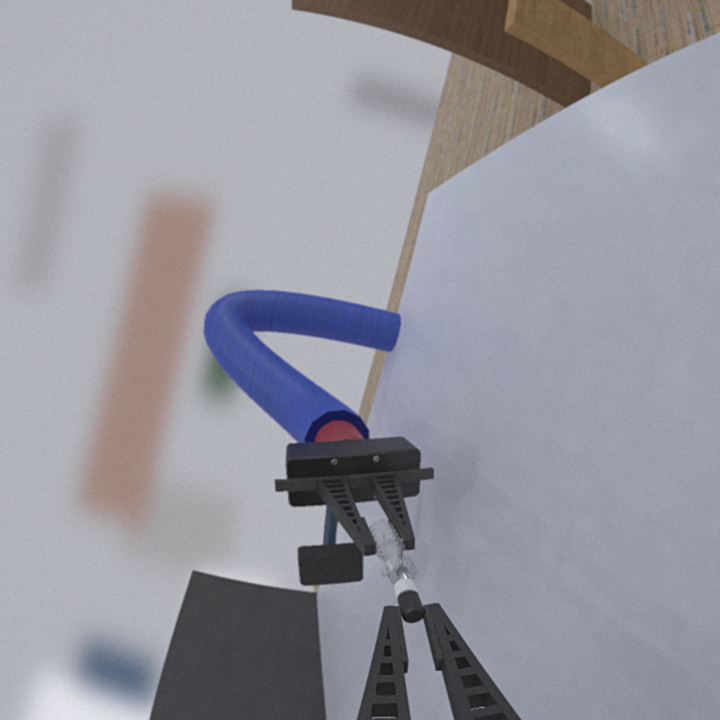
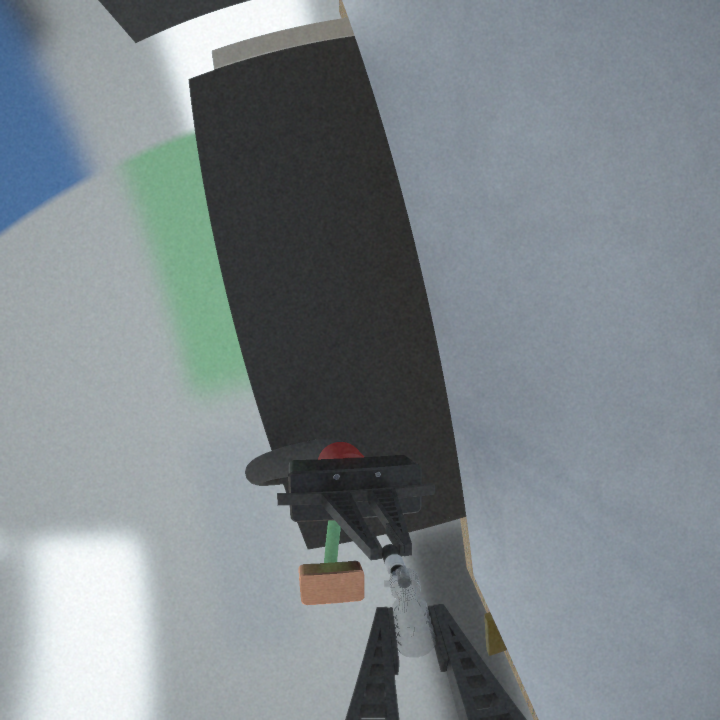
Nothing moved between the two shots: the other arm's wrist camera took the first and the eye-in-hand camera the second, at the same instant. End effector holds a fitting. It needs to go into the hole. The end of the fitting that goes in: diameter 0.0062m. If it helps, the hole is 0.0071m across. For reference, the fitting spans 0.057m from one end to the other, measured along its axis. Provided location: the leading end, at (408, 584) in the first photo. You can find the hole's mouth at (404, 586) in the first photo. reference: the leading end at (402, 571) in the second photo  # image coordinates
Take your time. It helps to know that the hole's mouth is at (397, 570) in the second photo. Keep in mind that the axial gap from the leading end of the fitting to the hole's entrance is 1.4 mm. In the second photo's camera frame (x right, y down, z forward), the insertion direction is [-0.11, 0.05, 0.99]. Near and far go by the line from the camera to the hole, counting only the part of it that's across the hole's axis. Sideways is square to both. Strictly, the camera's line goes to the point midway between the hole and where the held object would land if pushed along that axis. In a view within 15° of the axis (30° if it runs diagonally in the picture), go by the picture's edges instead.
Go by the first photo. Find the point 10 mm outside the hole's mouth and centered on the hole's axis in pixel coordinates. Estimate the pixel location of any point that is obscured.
(400, 575)

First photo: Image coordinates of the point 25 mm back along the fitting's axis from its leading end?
(394, 557)

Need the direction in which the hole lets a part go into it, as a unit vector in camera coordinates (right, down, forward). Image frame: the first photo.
[0.07, 0.00, -1.00]

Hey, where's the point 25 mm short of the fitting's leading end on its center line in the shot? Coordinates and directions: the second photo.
(407, 598)

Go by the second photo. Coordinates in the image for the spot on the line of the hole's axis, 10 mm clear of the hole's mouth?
(401, 579)

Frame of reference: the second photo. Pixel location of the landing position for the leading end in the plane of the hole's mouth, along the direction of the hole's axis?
(401, 569)

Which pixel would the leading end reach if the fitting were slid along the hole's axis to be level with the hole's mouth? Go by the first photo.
(409, 585)

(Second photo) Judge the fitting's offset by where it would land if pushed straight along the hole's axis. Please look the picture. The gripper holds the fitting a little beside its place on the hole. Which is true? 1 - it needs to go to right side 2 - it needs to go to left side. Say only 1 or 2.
2

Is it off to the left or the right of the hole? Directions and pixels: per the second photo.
right

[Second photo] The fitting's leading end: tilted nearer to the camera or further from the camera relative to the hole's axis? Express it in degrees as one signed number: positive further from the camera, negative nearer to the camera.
0

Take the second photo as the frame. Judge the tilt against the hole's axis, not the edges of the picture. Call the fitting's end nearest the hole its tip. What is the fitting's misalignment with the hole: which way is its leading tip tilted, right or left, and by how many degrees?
Right, 7 degrees

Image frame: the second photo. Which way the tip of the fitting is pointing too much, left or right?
It points too much to the right.

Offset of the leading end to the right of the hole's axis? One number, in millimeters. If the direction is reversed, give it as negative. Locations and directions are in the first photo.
2.2

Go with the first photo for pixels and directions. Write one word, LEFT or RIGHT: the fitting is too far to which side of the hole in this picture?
RIGHT
